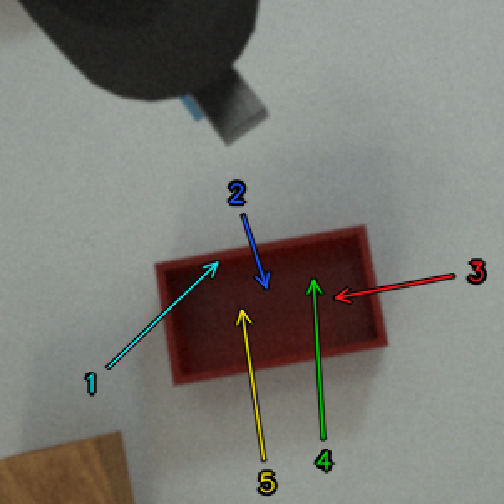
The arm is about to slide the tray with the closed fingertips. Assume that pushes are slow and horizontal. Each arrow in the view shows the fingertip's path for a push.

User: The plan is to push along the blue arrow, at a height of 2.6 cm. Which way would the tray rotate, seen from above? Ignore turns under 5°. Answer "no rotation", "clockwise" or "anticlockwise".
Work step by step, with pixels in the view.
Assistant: The push goes from (243, 215) to (266, 287).
In the view, it goes mostly down.
The center of mass is at (274, 307).
The push's line passes through the center of mass.
Pushing down, through the center of mass, slides it with almost no turn.
Answer: no rotation
